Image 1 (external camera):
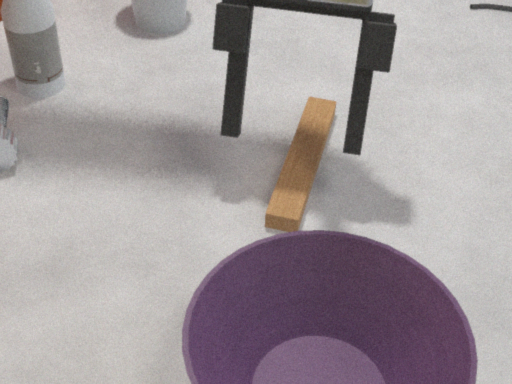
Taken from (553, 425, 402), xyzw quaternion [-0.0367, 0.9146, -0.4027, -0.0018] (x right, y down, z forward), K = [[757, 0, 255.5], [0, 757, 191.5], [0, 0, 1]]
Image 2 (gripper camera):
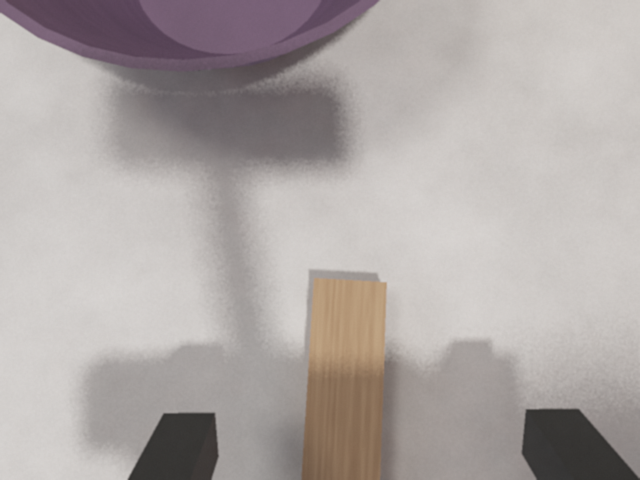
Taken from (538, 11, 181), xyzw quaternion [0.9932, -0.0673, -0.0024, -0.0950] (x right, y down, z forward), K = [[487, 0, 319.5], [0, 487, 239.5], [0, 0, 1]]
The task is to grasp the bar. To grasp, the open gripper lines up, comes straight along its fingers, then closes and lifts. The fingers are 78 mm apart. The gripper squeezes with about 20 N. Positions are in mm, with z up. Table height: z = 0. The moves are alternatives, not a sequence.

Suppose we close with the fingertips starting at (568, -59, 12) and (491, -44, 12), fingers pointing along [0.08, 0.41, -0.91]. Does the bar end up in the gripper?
Yes.

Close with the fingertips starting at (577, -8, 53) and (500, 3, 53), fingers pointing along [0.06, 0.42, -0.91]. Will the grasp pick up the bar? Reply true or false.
false

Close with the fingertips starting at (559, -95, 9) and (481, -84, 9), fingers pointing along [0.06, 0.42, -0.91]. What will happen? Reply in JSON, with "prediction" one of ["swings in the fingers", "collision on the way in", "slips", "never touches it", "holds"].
{"prediction": "holds"}

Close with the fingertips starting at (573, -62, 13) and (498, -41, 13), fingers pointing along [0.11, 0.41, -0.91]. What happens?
It's held firmly, and lifts cleanly.

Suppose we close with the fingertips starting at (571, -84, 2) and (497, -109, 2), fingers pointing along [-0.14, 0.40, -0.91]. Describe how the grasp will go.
A finger hits the table on the way in.

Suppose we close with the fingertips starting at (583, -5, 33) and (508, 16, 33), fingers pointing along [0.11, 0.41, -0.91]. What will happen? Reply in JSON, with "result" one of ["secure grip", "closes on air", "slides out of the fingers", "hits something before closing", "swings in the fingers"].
{"result": "closes on air"}

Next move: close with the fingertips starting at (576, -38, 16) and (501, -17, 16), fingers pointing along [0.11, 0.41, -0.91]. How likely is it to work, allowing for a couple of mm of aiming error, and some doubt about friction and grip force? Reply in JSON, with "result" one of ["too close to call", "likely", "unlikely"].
{"result": "too close to call"}
